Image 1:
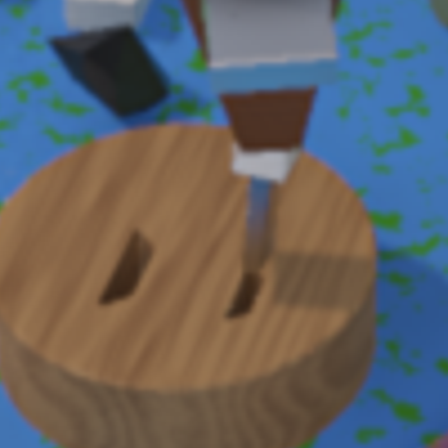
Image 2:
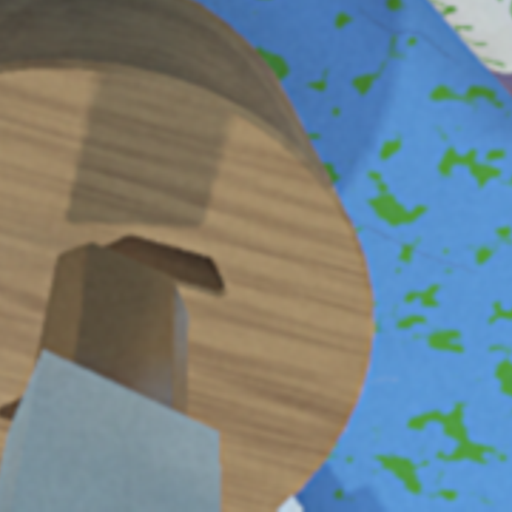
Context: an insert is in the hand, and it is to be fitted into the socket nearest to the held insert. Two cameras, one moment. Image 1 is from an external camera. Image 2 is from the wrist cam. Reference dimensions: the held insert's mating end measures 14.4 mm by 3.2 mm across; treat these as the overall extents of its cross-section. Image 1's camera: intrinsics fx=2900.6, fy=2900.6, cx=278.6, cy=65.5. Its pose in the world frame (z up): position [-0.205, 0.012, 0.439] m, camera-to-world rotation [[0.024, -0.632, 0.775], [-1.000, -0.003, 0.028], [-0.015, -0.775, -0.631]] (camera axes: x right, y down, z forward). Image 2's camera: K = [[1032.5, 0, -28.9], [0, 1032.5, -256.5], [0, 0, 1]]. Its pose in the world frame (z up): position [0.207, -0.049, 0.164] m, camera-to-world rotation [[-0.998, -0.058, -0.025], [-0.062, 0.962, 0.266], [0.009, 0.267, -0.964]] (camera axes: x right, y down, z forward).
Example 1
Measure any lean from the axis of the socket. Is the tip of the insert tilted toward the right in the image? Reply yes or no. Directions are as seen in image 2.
yes
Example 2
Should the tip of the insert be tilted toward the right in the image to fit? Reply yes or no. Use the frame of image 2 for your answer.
no
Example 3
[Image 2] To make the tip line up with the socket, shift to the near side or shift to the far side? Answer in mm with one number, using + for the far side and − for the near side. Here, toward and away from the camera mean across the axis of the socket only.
3
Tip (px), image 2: (127,270)
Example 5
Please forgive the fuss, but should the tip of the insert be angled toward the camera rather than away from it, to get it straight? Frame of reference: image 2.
Yes
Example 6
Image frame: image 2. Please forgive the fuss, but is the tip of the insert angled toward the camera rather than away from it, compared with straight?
No
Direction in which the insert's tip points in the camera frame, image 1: [-0.09, 0.89, 0.44]
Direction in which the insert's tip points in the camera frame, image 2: [0.21, -0.15, 0.97]
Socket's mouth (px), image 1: (247,291)
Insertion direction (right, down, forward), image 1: [0.02, 0.78, 0.63]
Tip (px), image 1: (259,258)
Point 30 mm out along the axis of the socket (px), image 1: (244,168)
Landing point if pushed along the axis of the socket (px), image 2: (121,244)
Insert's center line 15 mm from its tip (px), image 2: (116,379)
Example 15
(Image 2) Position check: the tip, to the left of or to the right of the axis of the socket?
Left
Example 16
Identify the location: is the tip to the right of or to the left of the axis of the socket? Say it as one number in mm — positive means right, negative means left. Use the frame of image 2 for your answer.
-4
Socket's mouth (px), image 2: (164,262)
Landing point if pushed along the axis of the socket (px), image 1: (260,273)
